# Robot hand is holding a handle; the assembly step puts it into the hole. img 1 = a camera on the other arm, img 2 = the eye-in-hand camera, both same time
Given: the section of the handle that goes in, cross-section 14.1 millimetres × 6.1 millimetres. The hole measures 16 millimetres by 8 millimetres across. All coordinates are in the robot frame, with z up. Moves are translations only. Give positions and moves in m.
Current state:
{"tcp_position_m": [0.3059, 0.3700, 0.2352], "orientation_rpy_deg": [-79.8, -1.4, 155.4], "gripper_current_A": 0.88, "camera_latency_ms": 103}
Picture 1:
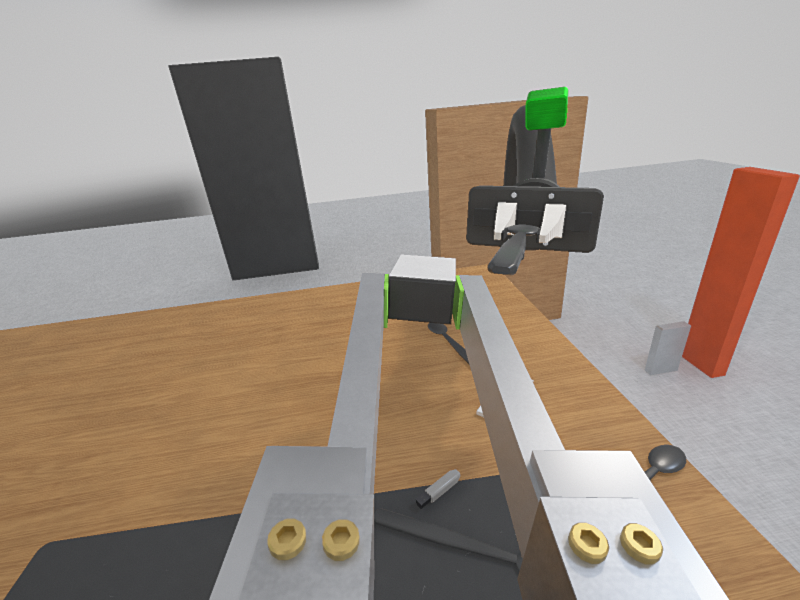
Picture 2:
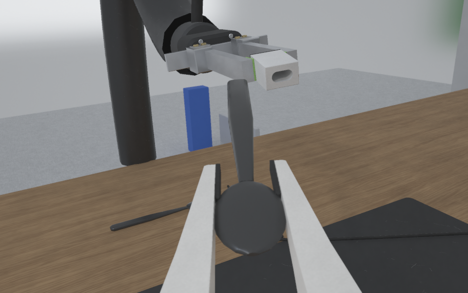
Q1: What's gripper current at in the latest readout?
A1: 0.88 A
